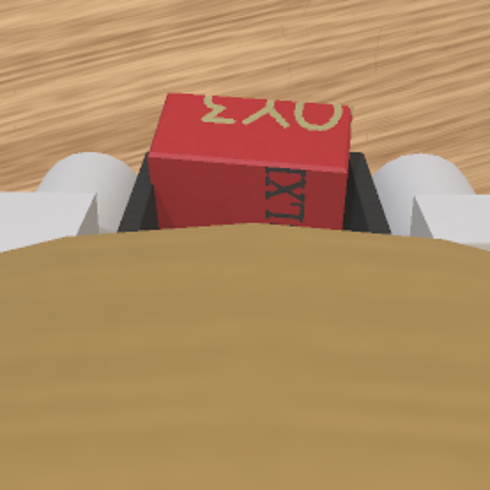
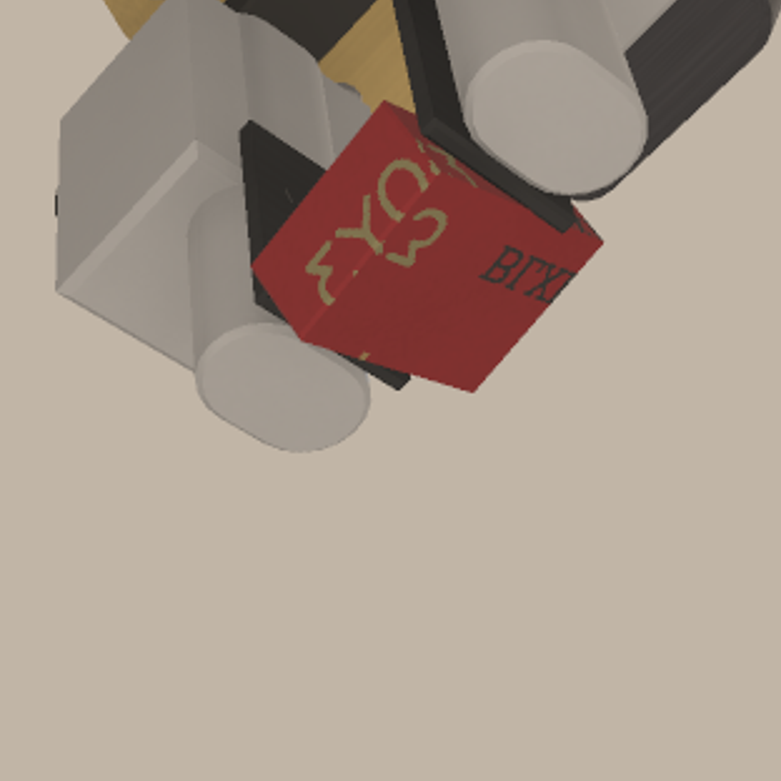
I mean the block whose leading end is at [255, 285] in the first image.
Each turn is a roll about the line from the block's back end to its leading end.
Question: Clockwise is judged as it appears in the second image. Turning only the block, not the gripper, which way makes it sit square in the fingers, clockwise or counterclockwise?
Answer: clockwise
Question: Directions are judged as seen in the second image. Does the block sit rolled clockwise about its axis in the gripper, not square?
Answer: no
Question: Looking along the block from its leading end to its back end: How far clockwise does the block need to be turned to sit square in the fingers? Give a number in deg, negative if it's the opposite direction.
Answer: 7
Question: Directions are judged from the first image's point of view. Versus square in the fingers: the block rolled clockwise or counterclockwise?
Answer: clockwise
